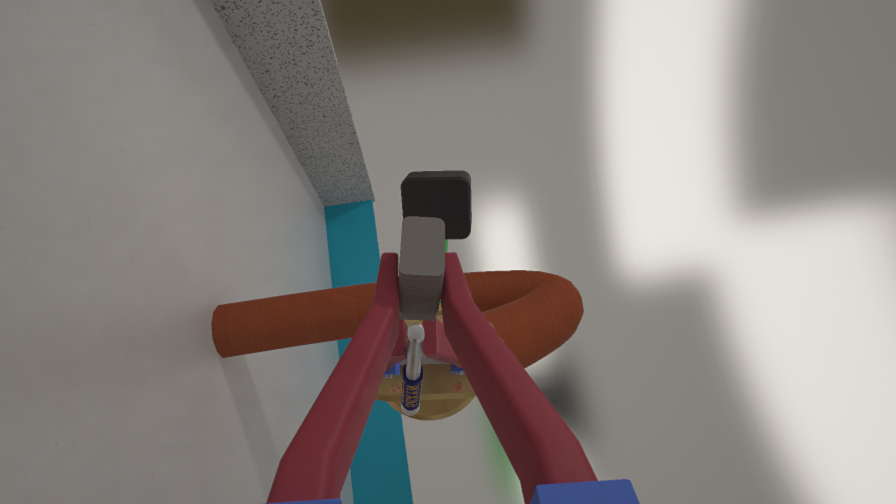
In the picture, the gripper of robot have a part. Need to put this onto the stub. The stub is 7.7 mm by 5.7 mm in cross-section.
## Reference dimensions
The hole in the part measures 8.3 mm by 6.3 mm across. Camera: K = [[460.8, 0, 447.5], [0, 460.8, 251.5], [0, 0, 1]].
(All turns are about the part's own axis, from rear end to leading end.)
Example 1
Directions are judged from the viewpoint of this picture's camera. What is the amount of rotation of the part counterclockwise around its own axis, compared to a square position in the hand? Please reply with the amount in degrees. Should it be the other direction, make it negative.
-4.1
